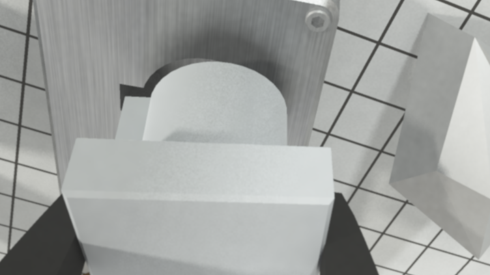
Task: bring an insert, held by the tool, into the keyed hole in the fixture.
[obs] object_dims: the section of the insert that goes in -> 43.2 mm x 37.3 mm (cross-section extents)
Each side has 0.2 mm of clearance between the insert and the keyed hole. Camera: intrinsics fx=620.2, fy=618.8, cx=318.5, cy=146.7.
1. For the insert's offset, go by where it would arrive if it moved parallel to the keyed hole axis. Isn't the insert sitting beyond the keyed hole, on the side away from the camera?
No
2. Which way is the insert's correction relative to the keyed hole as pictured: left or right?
Left
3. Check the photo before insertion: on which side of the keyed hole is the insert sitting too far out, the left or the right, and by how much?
The right, 3.6 mm
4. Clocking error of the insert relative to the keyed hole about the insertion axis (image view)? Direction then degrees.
CCW 4.9 deg
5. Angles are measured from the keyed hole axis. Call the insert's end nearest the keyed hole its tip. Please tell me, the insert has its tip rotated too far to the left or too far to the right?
Too far to the left.
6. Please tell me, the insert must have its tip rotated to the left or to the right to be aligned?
To the right.
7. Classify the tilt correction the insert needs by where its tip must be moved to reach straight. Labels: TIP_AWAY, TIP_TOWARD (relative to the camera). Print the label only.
TIP_AWAY
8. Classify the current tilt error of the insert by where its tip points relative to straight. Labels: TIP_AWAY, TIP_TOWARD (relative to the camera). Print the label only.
TIP_TOWARD
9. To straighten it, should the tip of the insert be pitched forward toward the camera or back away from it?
The tip should be pitched back away from the camera.
